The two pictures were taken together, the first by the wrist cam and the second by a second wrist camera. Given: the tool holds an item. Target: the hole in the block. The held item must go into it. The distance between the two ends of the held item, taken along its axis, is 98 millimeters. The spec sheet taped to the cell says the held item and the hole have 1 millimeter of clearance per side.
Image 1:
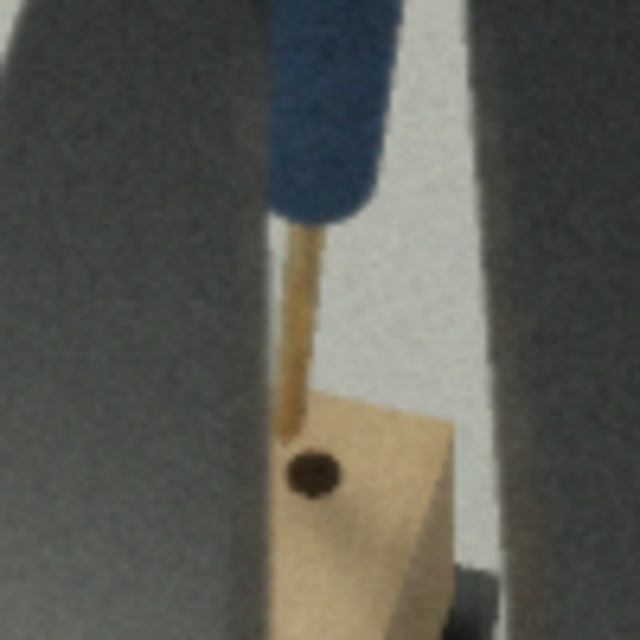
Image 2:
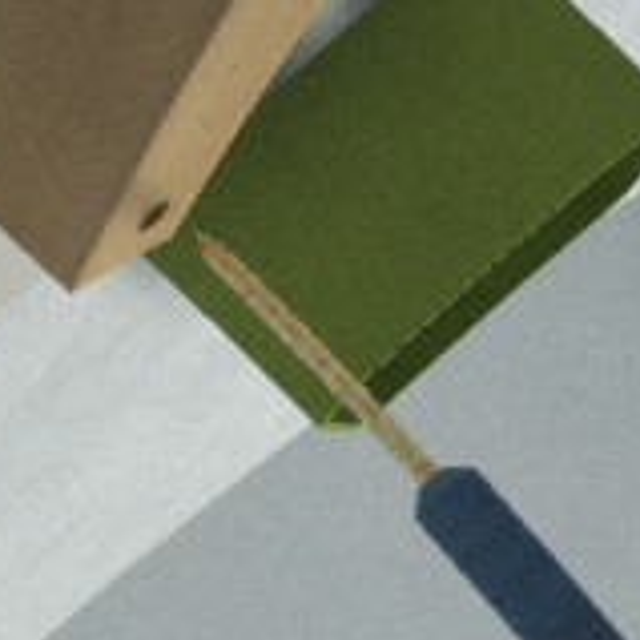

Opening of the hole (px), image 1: [313, 473]
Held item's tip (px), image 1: [285, 444]
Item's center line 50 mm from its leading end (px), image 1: [323, 61]
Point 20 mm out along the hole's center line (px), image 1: [300, 322]
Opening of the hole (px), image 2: [154, 216]
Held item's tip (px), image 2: [193, 232]
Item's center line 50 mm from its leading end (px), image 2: [521, 579]
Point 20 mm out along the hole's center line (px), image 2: [288, 344]
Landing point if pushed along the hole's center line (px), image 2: [167, 208]
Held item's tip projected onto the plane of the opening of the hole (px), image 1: [288, 471]
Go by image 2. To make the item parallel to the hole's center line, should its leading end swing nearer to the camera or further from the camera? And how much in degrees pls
Nearer, 9 degrees
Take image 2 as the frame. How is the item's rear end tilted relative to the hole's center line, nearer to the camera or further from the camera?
Nearer
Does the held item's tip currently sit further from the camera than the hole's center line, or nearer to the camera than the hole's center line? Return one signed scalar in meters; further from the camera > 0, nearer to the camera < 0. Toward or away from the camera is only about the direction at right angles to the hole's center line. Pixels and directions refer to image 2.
0.0011
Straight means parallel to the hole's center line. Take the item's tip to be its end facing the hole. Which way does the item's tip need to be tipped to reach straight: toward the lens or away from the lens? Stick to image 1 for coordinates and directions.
Toward the lens, by 8°.
